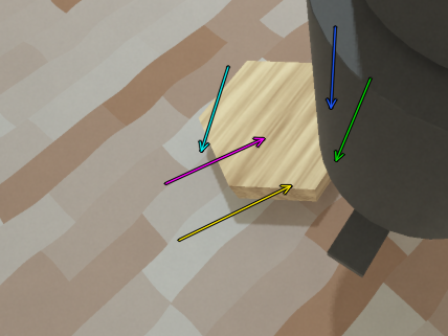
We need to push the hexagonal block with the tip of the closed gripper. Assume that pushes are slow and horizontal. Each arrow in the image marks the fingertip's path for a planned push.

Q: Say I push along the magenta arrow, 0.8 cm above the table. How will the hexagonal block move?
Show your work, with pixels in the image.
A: The push goes from (165, 183) to (263, 138).
In the image, it goes mostly right.
The center of mass is at (281, 129).
The push's line passes through the center of mass.
Pushing right, through the center of mass, slides it with almost no turn.
Answer: It slides along with almost no turn.
